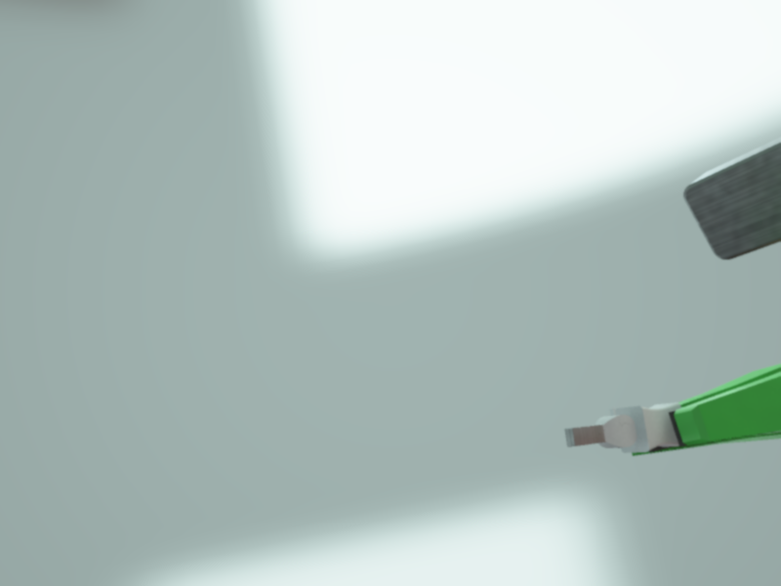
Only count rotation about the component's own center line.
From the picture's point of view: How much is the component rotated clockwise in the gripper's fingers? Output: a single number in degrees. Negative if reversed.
7.0

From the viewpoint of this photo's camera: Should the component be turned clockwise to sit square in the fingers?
no
